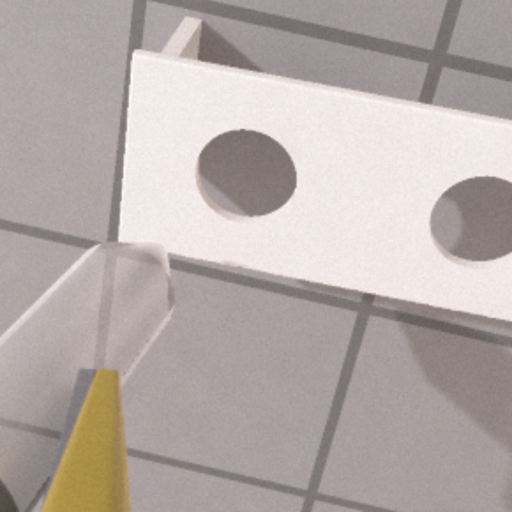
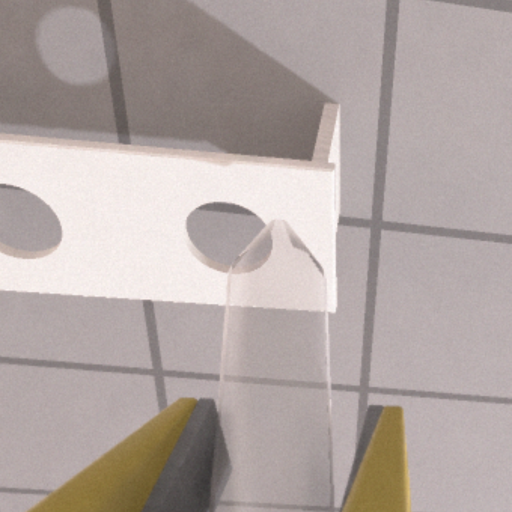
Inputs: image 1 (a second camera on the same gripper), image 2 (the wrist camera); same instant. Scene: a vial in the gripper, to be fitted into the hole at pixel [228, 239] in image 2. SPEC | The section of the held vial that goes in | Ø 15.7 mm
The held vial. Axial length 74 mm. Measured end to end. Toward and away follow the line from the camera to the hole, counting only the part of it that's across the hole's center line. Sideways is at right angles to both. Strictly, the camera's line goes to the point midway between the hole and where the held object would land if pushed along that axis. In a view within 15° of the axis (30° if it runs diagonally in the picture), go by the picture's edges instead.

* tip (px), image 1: (155, 253)
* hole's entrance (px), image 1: (245, 177)
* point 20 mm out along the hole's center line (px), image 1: (224, 236)
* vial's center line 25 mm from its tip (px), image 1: (94, 325)
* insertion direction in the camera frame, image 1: [0.15, -0.55, 0.82]
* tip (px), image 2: (278, 227)
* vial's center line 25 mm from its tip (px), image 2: (276, 328)
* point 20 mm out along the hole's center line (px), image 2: (207, 304)
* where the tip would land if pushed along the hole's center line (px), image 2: (287, 195)
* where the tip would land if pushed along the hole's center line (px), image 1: (170, 222)

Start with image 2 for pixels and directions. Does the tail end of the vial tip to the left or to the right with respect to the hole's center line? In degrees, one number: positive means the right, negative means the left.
7.8

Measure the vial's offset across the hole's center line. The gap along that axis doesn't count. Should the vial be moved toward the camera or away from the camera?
away from the camera

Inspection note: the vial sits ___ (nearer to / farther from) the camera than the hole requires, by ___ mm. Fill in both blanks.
Nearer to, 13.5 mm

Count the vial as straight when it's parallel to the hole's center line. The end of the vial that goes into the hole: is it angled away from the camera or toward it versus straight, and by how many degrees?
Toward the camera, 2.1°

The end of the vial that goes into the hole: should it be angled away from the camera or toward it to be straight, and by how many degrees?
Away from the camera, 2.1°

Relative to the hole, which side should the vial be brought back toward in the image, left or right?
Left

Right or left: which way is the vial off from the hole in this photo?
It's off to the right.
